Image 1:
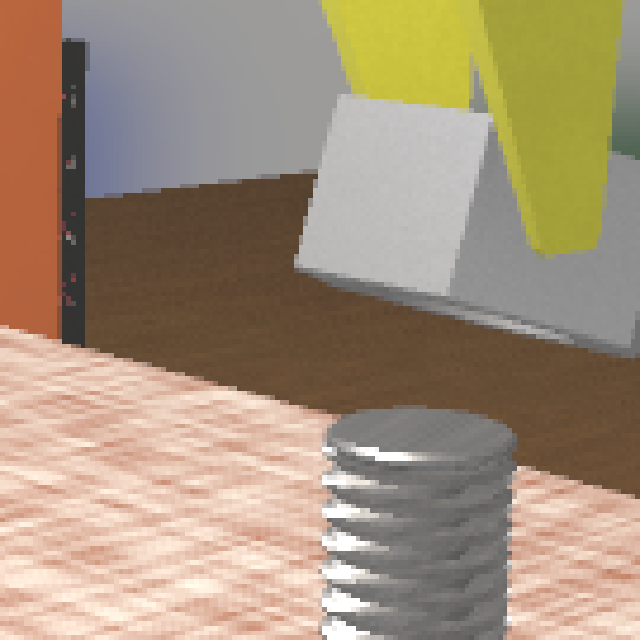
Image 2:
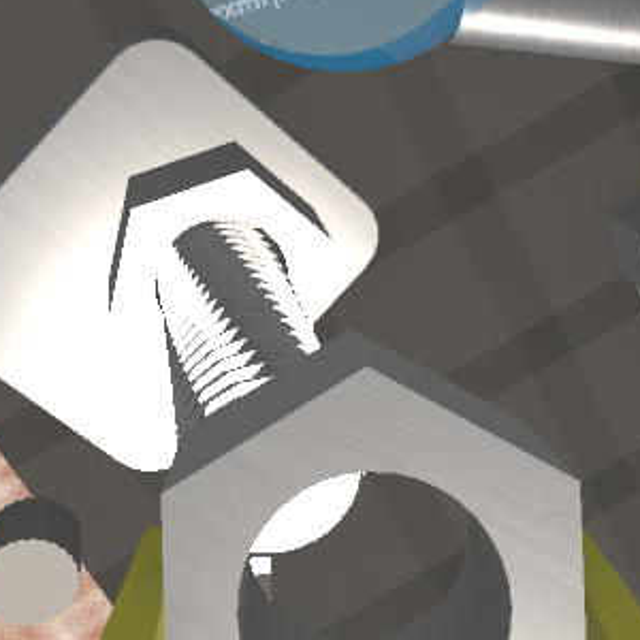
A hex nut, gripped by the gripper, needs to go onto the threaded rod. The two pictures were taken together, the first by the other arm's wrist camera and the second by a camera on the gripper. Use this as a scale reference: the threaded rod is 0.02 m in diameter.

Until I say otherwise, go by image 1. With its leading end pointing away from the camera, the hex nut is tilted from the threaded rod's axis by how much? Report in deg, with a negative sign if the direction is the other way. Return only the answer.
-14
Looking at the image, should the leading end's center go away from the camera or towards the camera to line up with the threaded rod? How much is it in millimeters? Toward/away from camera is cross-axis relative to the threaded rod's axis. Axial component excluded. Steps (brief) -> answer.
Image 1: leading end at (471, 315), threaded rod at (420, 430)
Image 2: leading end at (356, 527), threaded rod at (276, 478)
Let g be the gap along the axis, d the offset away from image 1's camera, and s the offset to the right in image 1
s ≈ 4.5 mm
In image 1 it looks 11.3 mm out along the axis: 0.97 g + 0.26 d = 11.3
In image 2 it looks 6.0 mm across the axis (right is positive): -0.83 d + 0.55 s = 6.0
Solving: g = 12.8 mm, d = -4.2 mm
So: 4.2 mm away
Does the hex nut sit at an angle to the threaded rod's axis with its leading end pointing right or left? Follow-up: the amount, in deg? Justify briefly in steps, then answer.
Leading end at (471, 315)
10 mm back along its center line: (496, 215)
If it were straight, that would be at (475, 213)
The difference has a component of 21.4 px right
At about 10.45 px/mm, that's 21.4 / 10.45 = 2.0 mm
Its back end leans asin(2.0 / 10) = 12° that way, so its leading end points left
So: 12 deg left
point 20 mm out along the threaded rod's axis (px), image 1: (428, 233)
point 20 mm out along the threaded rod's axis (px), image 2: (313, 613)
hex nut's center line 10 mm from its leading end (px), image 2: (366, 571)
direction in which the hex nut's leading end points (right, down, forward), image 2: [0.00, 0.03, 1.00]
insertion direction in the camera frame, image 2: [-0.16, -0.25, 0.96]
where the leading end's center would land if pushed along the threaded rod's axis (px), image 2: (327, 450)
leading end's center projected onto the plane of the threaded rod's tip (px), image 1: (465, 443)
